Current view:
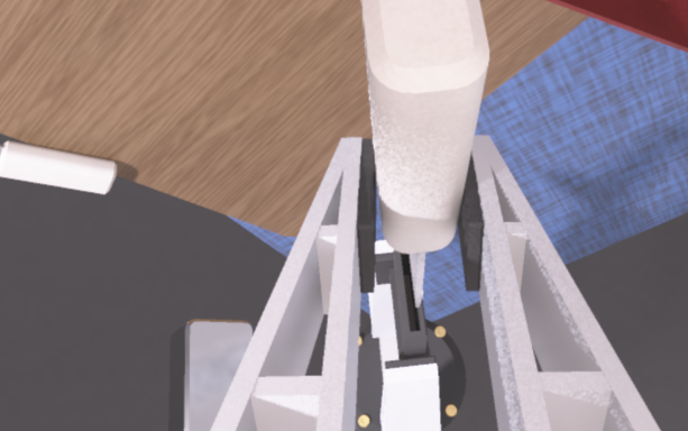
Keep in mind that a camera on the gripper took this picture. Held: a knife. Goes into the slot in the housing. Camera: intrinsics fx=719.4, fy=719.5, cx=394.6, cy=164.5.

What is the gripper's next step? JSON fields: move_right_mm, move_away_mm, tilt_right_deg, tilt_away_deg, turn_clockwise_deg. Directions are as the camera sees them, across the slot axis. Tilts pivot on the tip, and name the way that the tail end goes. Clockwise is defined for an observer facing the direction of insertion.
{"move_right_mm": -0.4, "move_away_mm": -3.6, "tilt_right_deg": 0, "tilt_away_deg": 0, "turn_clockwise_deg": 0}
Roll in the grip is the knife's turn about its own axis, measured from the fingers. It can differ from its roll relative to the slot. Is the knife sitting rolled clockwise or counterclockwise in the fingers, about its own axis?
counterclockwise
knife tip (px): [412, 266]
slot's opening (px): [410, 287]
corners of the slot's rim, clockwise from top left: [399, 247], [410, 246], [420, 330], [410, 331]
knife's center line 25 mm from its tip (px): [413, 233]
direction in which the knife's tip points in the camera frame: [0.01, 0.42, 0.91]
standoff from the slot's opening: 7 mm
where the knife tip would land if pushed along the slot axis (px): [412, 274]
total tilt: 0 deg
